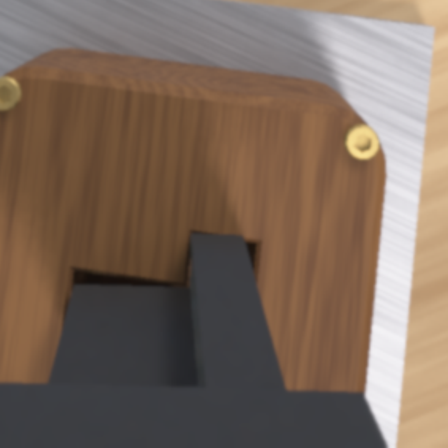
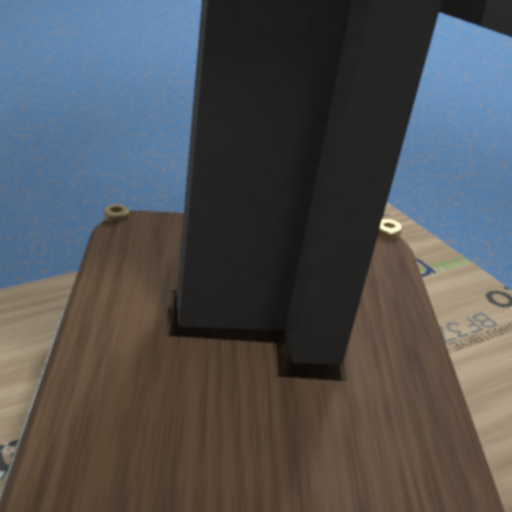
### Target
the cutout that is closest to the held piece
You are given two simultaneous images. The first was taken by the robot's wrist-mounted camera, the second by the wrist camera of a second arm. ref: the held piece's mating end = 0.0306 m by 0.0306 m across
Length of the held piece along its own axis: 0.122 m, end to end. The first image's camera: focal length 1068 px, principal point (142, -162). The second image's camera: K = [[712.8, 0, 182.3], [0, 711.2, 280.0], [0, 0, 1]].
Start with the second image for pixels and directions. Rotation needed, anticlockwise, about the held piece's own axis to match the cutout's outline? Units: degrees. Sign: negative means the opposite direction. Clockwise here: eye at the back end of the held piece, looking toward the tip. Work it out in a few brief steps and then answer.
Across its tip, its midline runs from (177, 308) to (326, 313)
Matched to the cutout, that would run from (177, 303) to (328, 318)
So it's rolled about 6° anticlockwise
=> -6

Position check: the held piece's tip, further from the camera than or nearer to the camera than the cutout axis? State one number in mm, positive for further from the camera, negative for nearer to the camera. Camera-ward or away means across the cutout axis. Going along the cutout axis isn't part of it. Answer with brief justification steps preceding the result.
The second image: tip at (252, 310), cutout at (252, 317)
The first image: tip at (157, 320), cutout at (157, 323)
Let g be the gap along the axis, d the offset away from the second image's camera, and s the offset to the right in the second image
s ≈ 0.0 mm
In the second image it looks 1.3 mm out along the axis: 0.79 g + 0.62 d = 1.3
In the first image it looks -0.6 mm out along the axis: 0.31 g - 0.95 d + 0.03 s = -0.6
Solving: g = 0.9 mm, d = 0.9 mm
=> 0.9
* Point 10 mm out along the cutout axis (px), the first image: (154, 343)
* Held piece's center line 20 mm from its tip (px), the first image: (157, 362)
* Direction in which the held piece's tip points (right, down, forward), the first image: [0.02, 0.11, 0.99]
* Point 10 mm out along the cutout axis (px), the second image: (256, 277)
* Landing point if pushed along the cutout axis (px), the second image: (252, 314)
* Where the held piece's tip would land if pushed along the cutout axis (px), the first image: (157, 318)

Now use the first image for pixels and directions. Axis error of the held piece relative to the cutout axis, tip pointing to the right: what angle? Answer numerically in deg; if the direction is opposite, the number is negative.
-3

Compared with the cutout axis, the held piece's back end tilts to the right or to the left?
Right
